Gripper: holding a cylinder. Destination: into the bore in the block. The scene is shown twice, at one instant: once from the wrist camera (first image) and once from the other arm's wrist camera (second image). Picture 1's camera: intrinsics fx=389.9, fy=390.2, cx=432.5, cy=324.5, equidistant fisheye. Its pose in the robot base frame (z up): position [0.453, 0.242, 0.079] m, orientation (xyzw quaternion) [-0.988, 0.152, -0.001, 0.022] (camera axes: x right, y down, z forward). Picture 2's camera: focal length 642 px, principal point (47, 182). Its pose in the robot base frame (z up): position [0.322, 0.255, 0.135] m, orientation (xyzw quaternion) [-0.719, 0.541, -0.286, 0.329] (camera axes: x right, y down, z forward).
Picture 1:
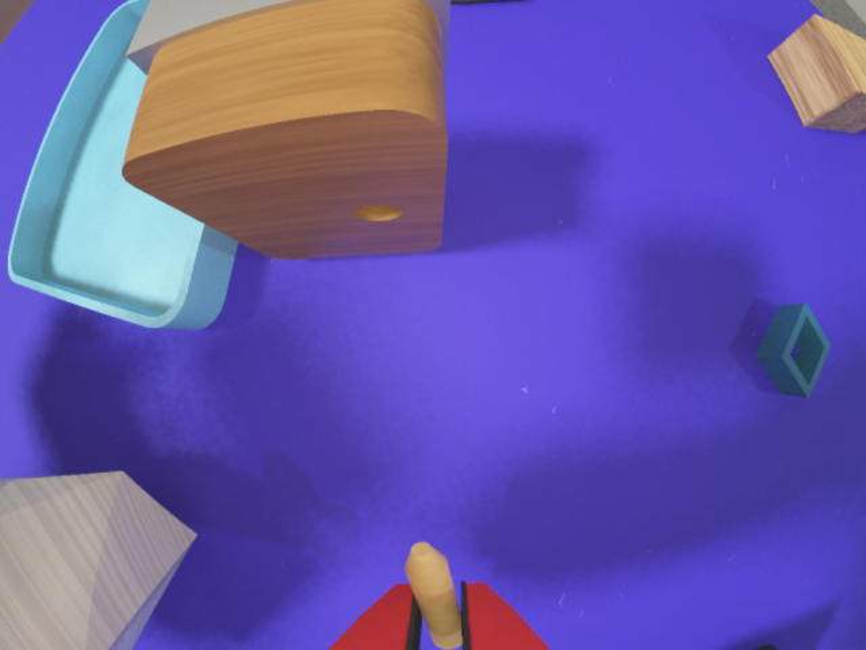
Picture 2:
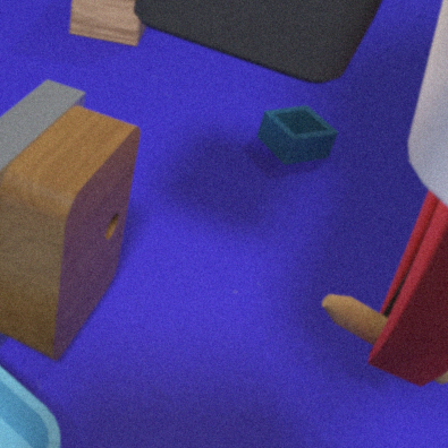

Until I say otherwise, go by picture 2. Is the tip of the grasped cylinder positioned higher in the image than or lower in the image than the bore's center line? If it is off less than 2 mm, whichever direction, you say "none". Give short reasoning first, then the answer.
Leading end at (326, 300), bore at (112, 226)
Gap along the axis ≈ 54.7 mm
Pushed straight in, it lands at (119, 216)
Its miss has a component of 11.8 px up in the image
Scale that way ≈ 3.73 px/mm
Offset = 11.8 / 3.73 = 3.2 mm
Answer: higher
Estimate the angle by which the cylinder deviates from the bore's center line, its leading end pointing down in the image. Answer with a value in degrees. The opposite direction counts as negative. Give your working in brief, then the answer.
Leading end at (326, 300)
10 mm back along its center line: (363, 322)
If it were straight, that would be at (370, 318)
The difference has a component of 5.9 px down in the image
At about 4.22 px/mm, that's 5.9 / 4.22 = 1.4 mm
Its rear end leans asin(1.4 / 10) = 8° that way, so its leading end points up in the image
Answer: -8
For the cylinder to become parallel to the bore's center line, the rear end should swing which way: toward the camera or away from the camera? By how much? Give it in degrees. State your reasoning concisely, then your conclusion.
If it were straight, the cylinder would be seen about 94° from end-on
It's seen about 112° from end-on
Its rear end leans 112 - 94 = 18° away from the camera, so its leading end points toward the camera
Answer: toward, 18°
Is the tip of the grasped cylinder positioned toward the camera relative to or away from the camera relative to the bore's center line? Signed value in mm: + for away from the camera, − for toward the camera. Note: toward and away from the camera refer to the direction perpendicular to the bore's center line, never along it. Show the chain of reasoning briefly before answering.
Picture 2: leading end at (326, 300), bore at (112, 226)
Picture 1: leading end at (420, 549), bore at (377, 213)
Let g be the gap along the axis, d the offset away from picture 2's camera, and s the offset downward in picture 2
s ≈ -3.2 mm
In picture 2 it looks 53.9 mm out along the axis: 0.97 g + 0.25 d = 53.9
In picture 1 it looks 4.8 mm across the axis (right is positive): 0.82 d - 0.57 s = 4.8
Solving: g = 54.6 mm, d = 3.6 mm
Answer: 3.6
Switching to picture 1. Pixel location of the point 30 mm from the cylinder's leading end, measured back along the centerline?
(447, 631)
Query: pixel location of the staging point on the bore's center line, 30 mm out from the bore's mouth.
(382, 406)
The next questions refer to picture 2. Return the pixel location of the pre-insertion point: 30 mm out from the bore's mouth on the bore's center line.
(221, 271)
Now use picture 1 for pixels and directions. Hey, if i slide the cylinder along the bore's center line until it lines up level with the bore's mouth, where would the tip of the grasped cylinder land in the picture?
(408, 211)
